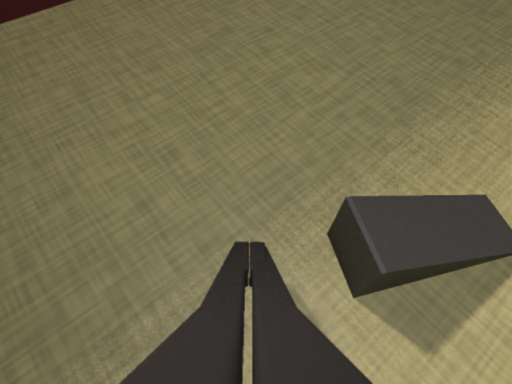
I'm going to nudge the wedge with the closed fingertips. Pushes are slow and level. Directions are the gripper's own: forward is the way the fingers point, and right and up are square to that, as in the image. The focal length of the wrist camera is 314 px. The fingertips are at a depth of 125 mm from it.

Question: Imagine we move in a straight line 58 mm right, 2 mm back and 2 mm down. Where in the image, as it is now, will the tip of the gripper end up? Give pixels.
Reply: (397, 258)

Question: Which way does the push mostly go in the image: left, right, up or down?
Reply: right

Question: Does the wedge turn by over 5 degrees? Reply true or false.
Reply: true
